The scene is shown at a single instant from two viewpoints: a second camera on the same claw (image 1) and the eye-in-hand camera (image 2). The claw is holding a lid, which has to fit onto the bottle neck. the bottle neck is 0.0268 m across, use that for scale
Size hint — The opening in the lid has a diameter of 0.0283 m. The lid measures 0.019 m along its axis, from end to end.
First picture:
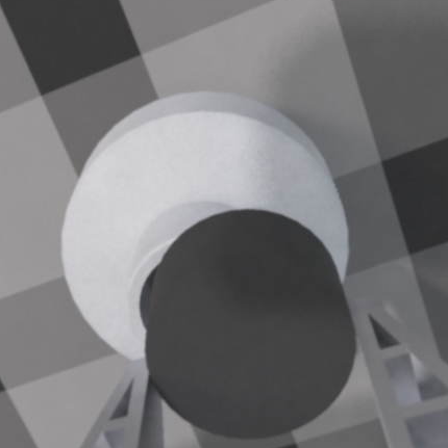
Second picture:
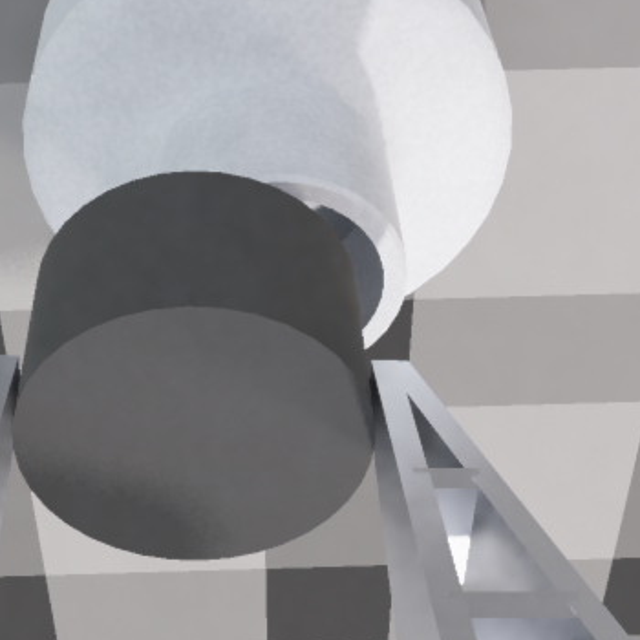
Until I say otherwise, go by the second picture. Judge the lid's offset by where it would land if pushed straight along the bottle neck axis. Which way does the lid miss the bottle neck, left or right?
left
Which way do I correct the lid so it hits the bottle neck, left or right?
right
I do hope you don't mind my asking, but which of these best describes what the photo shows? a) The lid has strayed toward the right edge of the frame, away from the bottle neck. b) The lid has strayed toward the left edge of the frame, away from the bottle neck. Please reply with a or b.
b
